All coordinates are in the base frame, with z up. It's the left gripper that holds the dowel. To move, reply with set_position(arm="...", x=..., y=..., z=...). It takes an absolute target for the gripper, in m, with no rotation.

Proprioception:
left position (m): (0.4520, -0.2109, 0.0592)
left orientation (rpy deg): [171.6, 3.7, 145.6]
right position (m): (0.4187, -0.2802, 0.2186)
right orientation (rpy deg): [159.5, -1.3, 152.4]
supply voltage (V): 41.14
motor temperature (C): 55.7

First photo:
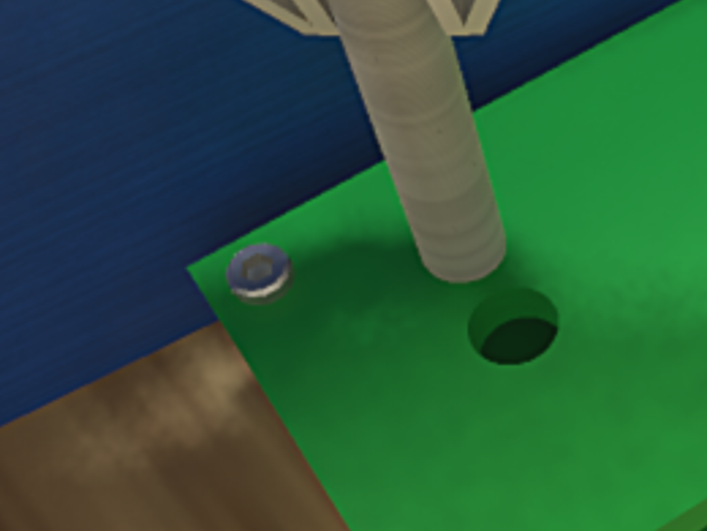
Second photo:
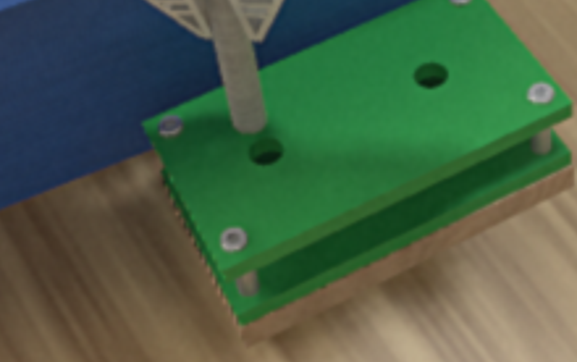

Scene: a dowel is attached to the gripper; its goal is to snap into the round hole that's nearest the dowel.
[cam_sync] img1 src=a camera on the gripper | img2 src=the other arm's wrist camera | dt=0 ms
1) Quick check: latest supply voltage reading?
41.14 V
